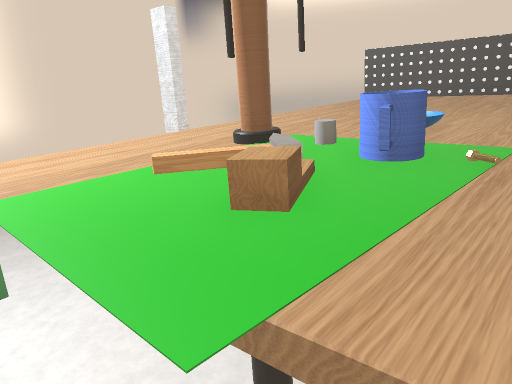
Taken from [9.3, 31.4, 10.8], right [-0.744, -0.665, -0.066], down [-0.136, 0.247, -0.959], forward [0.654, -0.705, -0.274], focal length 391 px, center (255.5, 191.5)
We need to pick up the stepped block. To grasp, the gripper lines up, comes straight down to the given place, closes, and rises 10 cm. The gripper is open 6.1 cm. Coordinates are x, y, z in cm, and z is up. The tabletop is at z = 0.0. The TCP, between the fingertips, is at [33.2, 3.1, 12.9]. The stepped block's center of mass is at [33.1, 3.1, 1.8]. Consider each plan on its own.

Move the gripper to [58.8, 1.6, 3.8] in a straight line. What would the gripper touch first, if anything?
Nothing

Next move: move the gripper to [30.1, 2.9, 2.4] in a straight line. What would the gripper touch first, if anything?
The stepped block

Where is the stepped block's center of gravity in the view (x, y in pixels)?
[273, 175]

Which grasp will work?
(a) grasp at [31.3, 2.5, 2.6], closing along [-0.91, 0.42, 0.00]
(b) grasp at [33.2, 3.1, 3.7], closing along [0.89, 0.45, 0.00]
(b)

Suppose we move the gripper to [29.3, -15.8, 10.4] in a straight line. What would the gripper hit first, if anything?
Nothing

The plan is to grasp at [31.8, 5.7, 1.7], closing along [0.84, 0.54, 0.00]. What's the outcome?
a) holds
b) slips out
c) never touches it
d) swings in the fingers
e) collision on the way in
a

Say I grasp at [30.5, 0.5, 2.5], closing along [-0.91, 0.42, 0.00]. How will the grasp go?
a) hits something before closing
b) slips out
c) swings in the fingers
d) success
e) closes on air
e

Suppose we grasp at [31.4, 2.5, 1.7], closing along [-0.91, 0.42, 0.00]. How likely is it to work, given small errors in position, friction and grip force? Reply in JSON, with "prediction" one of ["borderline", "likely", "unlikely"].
{"prediction": "unlikely"}

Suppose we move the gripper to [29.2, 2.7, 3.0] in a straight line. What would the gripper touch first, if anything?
The stepped block

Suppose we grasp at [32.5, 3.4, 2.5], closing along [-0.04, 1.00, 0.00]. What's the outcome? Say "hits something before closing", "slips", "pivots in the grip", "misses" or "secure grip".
hits something before closing

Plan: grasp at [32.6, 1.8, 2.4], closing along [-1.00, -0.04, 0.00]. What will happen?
It slips out as the fingers close.

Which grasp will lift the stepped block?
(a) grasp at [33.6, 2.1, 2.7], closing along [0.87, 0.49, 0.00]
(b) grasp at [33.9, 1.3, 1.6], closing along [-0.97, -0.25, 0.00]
(a)

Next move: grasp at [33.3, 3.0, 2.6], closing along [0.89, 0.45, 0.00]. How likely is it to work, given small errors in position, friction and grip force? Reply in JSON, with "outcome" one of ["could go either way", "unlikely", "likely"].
{"outcome": "likely"}

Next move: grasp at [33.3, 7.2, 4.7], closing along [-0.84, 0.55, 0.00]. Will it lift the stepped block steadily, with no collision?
No.
